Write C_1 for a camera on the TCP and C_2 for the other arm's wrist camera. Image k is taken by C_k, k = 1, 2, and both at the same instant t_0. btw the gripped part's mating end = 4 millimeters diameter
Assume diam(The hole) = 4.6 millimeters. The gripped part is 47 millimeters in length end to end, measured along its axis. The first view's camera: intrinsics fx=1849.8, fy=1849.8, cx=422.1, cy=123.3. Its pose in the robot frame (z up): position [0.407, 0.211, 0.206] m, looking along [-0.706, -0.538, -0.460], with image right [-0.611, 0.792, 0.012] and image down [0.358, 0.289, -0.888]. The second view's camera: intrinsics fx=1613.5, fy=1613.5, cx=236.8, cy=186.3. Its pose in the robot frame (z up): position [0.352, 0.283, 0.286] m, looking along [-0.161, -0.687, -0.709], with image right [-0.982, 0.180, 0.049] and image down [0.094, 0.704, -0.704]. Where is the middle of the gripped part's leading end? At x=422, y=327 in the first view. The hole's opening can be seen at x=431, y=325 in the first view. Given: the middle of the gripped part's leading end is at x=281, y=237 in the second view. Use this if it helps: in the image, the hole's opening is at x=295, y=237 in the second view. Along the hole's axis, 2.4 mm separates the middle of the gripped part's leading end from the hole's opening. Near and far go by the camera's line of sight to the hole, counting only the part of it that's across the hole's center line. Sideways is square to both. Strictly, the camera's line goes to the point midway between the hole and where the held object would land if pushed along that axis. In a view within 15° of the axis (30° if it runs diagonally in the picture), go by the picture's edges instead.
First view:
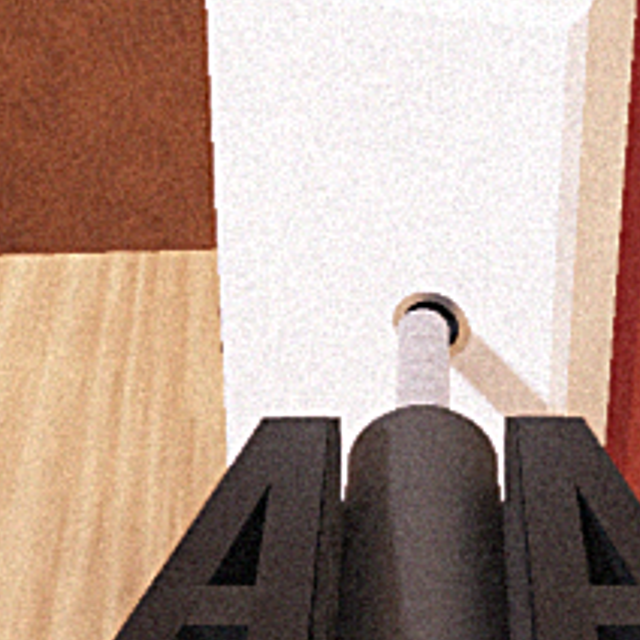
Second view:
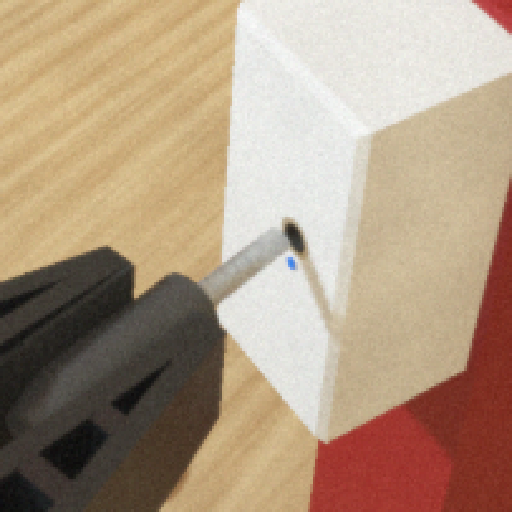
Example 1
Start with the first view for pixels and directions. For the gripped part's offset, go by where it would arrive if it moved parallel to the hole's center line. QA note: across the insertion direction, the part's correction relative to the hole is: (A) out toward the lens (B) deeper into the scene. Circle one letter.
B
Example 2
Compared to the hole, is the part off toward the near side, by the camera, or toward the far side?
Toward the near side, 1.2 mm.
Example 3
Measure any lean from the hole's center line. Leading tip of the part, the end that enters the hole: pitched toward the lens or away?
Away
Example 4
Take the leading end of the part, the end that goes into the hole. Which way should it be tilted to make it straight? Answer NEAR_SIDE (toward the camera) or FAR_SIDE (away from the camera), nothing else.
NEAR_SIDE
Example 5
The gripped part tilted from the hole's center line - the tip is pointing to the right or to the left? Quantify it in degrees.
13° left
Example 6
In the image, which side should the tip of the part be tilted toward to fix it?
Right
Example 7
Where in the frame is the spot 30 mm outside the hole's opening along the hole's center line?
x=317, y=573
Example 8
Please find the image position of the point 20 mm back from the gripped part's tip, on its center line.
x=422, y=486
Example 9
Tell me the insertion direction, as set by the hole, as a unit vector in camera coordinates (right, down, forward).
[0.25, -0.44, 0.86]
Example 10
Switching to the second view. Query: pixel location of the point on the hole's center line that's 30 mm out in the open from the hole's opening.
x=105, y=325
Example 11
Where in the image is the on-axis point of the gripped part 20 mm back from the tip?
x=180, y=315
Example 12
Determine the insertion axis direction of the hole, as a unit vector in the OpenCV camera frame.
[0.83, -0.36, 0.42]
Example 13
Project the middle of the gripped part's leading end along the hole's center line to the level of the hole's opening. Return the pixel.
x=295, y=230
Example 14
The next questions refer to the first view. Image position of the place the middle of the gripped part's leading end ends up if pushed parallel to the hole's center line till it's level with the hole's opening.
x=430, y=310
